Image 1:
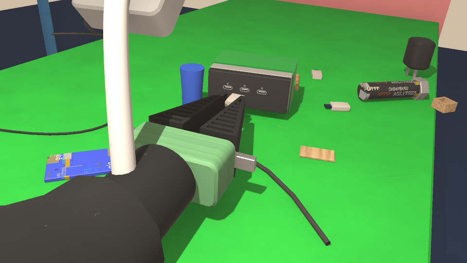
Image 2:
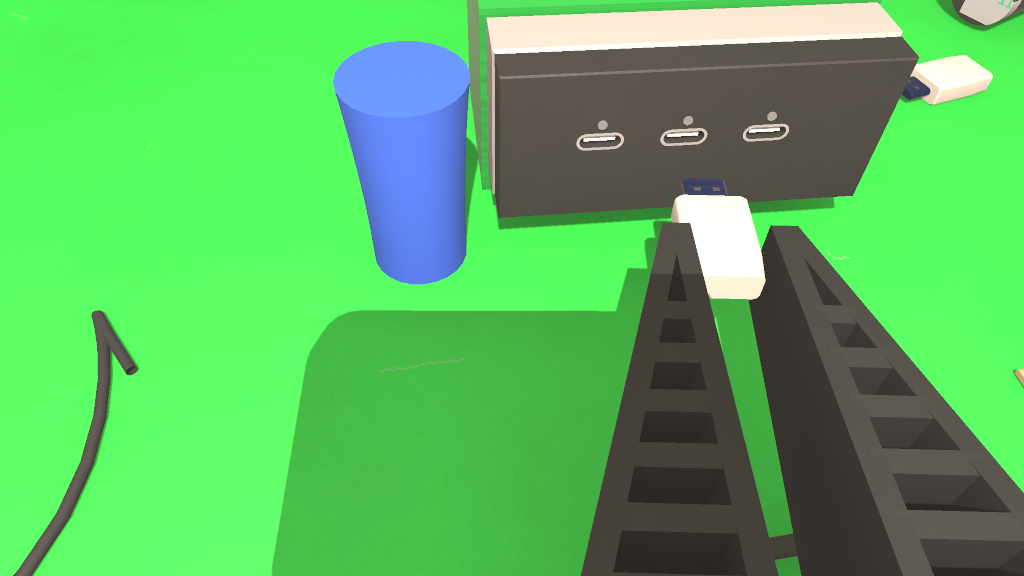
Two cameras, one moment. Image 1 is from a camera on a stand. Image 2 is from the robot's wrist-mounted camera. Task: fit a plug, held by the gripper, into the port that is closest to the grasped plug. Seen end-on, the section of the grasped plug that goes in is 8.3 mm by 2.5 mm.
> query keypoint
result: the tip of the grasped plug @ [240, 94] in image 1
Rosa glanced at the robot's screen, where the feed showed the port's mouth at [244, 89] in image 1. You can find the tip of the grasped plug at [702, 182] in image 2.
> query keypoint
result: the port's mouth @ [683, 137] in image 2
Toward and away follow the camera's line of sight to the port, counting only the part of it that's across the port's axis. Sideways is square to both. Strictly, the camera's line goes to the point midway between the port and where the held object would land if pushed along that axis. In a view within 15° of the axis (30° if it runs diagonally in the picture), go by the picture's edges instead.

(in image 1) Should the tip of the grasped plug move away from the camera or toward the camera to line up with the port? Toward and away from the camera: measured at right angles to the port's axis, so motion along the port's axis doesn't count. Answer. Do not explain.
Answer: Away

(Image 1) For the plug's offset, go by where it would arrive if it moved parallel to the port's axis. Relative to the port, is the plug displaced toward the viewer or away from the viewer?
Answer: Toward the viewer

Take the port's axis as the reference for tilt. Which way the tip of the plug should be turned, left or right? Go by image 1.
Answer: It should be turned to the left.

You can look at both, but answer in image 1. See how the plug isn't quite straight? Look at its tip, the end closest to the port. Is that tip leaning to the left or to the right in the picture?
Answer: Right
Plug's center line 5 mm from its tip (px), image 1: [239, 96]
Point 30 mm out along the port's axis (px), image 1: [238, 101]
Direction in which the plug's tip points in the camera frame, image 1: [0.35, -0.43, 0.83]
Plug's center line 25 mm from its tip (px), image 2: [723, 277]
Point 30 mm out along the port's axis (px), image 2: [726, 237]
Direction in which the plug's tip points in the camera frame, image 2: [0.02, -0.76, 0.66]
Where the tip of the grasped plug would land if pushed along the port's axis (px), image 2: [682, 133]
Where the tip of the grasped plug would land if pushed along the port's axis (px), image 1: [244, 88]

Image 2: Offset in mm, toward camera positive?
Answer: 1.1 mm

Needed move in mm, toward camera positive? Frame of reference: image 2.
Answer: -1.1 mm
